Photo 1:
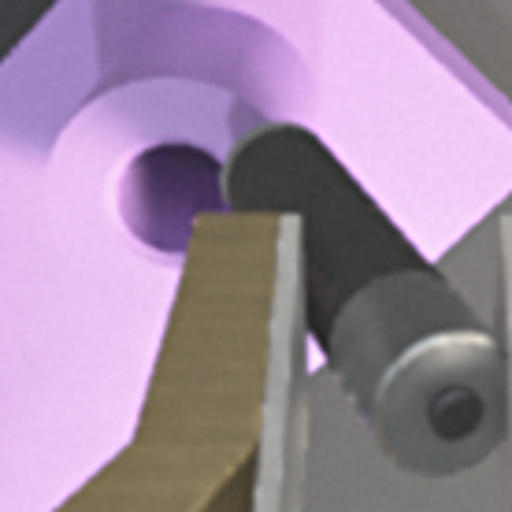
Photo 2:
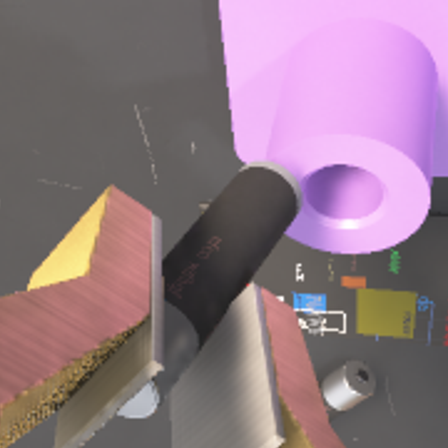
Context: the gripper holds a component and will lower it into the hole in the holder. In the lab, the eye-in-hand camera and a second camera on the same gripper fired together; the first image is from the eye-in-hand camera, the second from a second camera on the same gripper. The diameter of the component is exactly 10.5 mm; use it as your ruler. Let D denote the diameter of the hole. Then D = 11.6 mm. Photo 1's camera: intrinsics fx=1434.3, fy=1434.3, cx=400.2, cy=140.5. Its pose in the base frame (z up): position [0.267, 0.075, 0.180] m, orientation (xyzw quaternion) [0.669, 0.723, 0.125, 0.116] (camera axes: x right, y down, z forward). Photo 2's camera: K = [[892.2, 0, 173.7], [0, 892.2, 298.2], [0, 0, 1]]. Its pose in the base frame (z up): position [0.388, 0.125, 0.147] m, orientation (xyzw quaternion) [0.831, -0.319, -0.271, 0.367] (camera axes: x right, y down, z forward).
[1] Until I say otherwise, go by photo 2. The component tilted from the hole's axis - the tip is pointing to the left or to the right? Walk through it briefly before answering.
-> Tip at (269, 191)
30 mm back along its center line: (174, 311)
If it were straight, that would be at (232, 362)
The difference has a component of 63.6 px to the left
At about 8.09 px/mm, that's 63.6 / 8.09 = 7.9 mm
Its back end leans asin(7.9 / 30) = 15° that way, so its tip points to the right
Answer: Right
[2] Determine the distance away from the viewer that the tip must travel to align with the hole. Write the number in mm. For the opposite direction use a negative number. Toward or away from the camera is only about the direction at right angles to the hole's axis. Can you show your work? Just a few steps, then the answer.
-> Photo 2: tip at (269, 191), hole at (342, 198)
Photo 1: tip at (276, 173), hole at (175, 203)
Let g be the gap along the axis, d the offset away from photo 2's camera, and s the offset to the right in photo 2
s ≈ -10.6 mm
In photo 2 it looks 0.3 mm out along the axis: 0.72 g + 0.69 d + 0.04 s = 0.3
In photo 1 it looks 7.5 mm across the axis (right is positive): -0.86 d - 0.51 s = 7.5
Solving: g = 3.3 mm, d = -2.4 mm
Answer: 2.4
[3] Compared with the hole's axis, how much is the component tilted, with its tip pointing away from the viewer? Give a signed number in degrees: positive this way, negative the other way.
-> 12
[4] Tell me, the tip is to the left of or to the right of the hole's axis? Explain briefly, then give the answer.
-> Tip at (269, 191), hole at (342, 198)
Gap along the axis ≈ 3.5 mm
Pushed straight in, it lands at (273, 174)
Its miss has a component of 72.5 px to the left
Scale that way ≈ 6.85 px/mm
Offset = 72.5 / 6.85 = 10.6 mm
Answer: Left
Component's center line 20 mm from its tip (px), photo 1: (341, 260)
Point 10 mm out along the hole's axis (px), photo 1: (158, 246)
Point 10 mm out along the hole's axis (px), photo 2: (335, 249)
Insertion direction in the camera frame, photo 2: [0.22, -0.78, 0.58]
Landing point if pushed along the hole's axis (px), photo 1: (279, 160)
